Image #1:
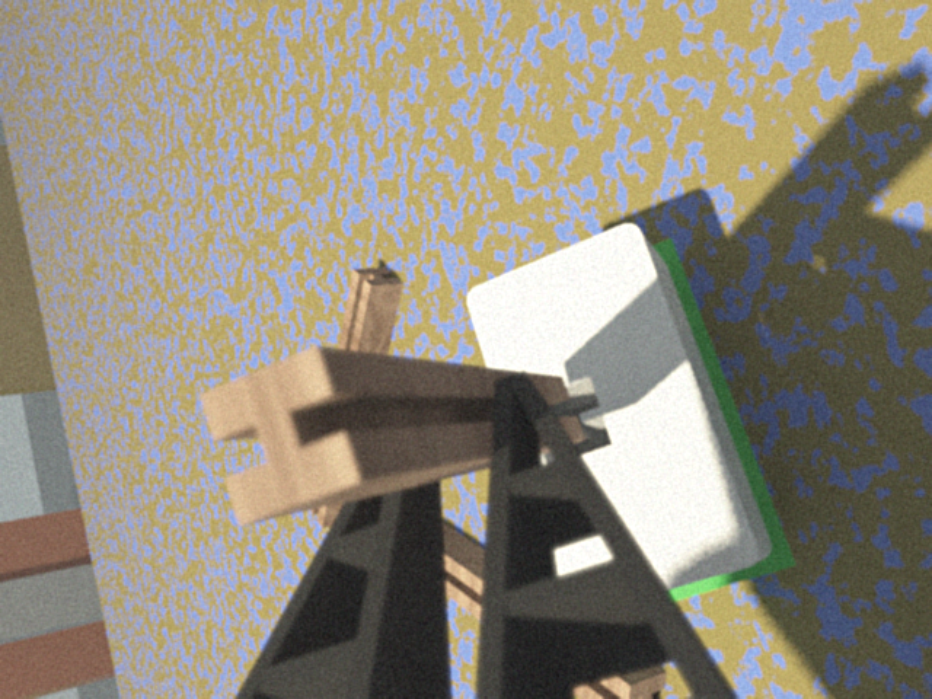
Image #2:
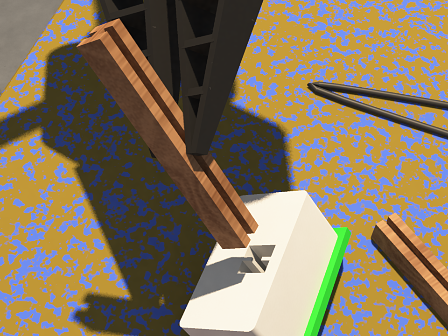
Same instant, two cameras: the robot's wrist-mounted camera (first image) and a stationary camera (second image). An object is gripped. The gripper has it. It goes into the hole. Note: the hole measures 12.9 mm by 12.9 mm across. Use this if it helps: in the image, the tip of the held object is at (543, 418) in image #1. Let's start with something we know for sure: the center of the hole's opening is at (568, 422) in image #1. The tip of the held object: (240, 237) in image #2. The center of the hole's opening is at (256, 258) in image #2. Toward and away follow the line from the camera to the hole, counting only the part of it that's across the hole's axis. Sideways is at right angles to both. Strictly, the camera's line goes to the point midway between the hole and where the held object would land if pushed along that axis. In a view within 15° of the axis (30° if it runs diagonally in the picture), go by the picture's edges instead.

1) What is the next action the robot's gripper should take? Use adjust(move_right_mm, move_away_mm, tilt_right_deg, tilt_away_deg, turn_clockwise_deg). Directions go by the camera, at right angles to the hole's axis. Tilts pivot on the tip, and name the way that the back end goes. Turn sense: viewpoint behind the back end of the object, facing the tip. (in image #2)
adjust(-0.6, 0.6, -4, -5, 0)
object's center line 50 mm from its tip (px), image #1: (446, 425)
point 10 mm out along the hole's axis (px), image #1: (552, 418)
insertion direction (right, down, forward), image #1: [0.37, 0.15, 0.92]
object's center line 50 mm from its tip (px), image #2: (168, 134)
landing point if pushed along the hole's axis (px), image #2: (258, 258)
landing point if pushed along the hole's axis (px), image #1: (564, 424)
